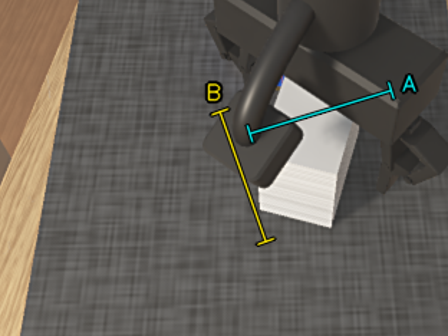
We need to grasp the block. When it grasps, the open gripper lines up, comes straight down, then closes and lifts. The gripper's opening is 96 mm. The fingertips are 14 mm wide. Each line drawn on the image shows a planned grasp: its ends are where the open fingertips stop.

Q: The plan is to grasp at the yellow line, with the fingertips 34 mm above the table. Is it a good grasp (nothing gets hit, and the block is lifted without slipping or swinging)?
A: No.
